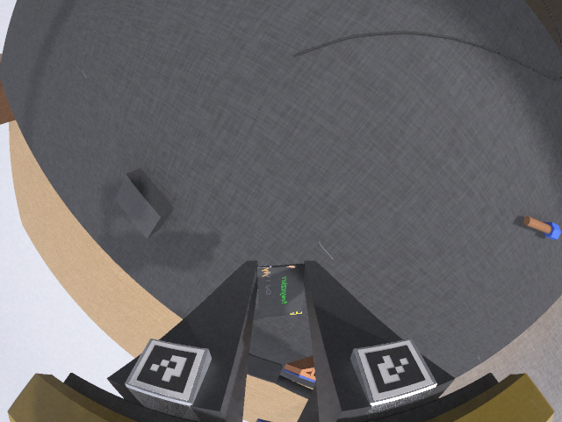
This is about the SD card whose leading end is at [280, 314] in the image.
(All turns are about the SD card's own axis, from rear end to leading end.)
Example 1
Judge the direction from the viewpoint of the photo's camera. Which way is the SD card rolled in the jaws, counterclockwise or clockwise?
counterclockwise

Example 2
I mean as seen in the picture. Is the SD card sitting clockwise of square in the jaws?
no
